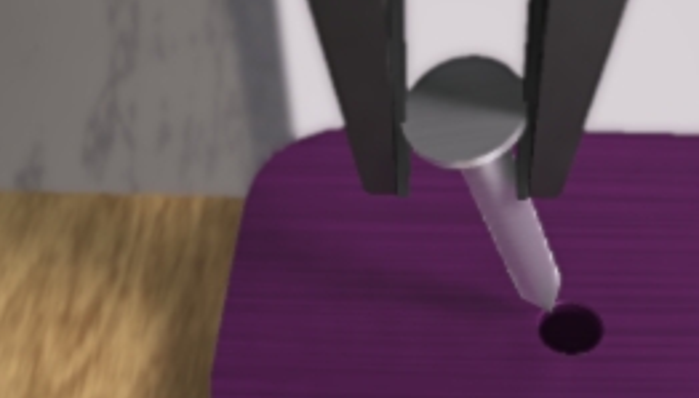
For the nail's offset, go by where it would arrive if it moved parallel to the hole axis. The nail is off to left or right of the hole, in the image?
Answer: Left
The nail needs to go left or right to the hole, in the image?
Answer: Right
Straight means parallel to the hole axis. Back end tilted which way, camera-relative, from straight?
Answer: Toward the camera.
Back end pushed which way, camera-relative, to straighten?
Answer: Away from the camera.
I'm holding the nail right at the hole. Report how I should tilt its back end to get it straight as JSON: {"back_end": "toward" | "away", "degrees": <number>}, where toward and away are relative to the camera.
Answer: {"back_end": "away", "degrees": 15}
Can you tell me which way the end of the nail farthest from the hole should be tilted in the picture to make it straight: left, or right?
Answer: Right
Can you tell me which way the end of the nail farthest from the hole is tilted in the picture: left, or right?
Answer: Left
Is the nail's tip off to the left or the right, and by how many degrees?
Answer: The right, 12°
